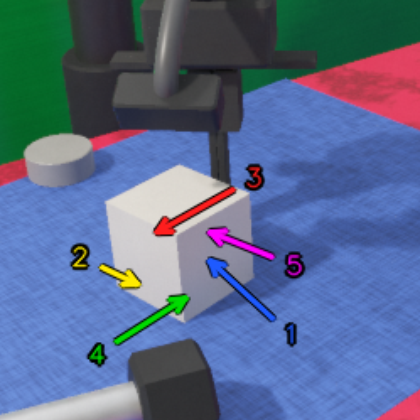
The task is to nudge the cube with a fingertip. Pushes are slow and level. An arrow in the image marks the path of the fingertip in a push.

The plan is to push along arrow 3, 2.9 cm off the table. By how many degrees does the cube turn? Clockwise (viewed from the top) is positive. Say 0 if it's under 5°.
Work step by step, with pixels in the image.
The push goes from (232, 189) to (157, 232).
In the image, it goes mostly left.
The center of mass is at (181, 240).
The push's line passes above the center of mass.
Pushing left, above the center of mass, turns it counterclockwise.
Answer: -37
